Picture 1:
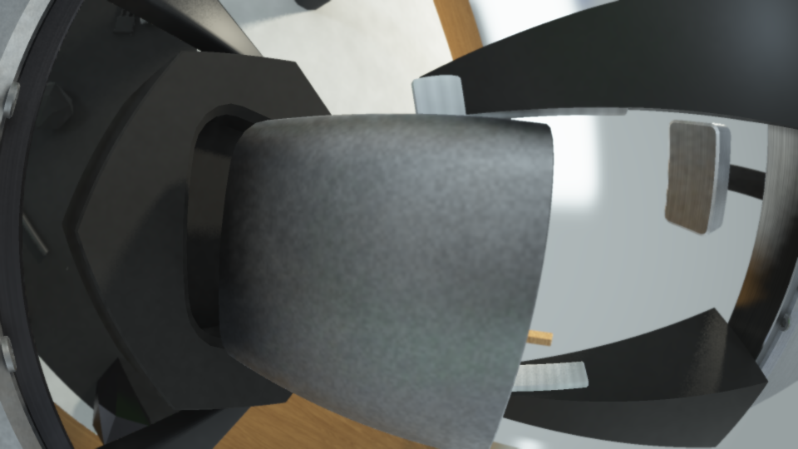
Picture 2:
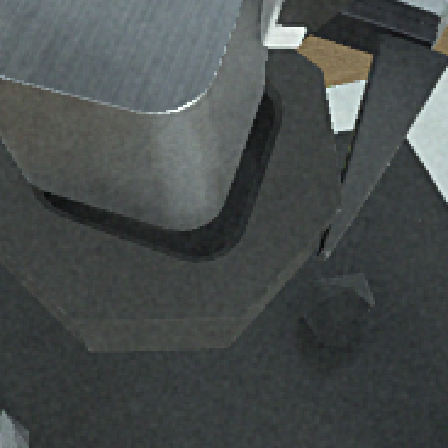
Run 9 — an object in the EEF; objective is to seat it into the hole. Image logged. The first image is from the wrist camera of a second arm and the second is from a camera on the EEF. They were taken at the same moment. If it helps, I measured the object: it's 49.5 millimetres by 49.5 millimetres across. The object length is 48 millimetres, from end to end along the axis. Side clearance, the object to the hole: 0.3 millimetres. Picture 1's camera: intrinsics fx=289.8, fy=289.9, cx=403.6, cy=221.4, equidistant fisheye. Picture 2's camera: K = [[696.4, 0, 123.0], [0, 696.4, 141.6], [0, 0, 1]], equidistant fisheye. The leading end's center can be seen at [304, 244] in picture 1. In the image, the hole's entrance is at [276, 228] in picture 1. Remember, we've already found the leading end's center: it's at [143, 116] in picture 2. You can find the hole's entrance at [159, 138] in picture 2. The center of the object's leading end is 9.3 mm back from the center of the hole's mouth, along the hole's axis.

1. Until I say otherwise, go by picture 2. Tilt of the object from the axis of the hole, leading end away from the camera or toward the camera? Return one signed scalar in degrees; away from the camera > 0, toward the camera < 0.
-3
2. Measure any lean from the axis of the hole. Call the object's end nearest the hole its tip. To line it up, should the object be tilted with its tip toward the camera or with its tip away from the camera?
Tilt it 3° with its tip away from the camera.
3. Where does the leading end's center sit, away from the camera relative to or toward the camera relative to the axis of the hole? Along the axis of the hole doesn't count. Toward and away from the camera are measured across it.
Away
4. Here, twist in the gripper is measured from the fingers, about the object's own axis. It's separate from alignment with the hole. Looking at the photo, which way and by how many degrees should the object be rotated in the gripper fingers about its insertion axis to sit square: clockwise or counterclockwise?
counterclockwise, 22°
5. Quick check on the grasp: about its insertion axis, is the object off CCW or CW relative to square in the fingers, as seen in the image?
CW
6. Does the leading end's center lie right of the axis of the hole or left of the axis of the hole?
Left
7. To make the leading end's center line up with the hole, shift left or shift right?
Right
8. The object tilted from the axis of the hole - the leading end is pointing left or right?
Right
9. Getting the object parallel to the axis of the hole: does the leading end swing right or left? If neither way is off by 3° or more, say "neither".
Left
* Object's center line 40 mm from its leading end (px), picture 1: [478, 279]
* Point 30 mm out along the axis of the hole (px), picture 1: [385, 232]
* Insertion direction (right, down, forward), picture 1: [-0.95, -0.02, 0.32]
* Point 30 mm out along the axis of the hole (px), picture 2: [158, 72]
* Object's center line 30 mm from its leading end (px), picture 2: [123, 38]
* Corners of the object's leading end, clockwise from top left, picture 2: [89, 16], [274, 57], [210, 242], [7, 179]
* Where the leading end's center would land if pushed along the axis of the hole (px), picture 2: [144, 135]
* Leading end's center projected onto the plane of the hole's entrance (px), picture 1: [276, 242]
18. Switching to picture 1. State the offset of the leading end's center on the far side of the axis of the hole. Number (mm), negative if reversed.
0.5
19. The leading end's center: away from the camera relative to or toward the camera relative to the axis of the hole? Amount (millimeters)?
Away, 0.5 mm
